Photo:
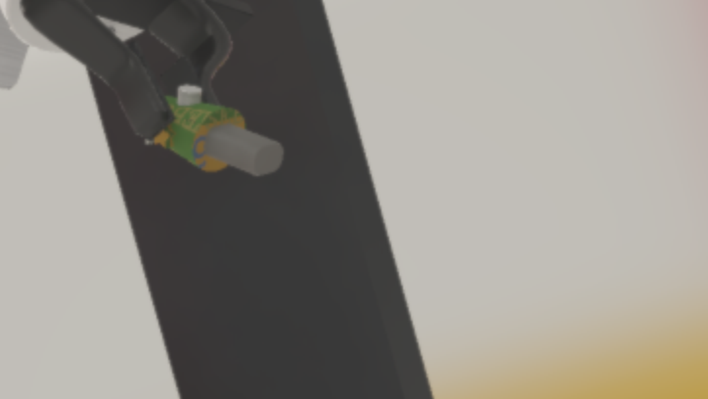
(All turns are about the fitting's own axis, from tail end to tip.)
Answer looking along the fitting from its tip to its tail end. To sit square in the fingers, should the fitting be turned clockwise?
Yes

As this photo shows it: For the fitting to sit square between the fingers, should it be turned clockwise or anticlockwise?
Clockwise

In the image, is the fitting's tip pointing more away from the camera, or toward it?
Toward
